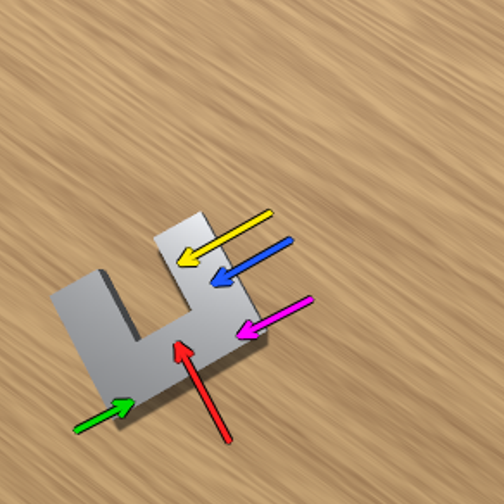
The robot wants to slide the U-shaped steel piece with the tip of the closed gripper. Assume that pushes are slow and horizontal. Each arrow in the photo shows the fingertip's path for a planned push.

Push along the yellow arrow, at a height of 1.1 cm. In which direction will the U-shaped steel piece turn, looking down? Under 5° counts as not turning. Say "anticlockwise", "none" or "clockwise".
anticlockwise
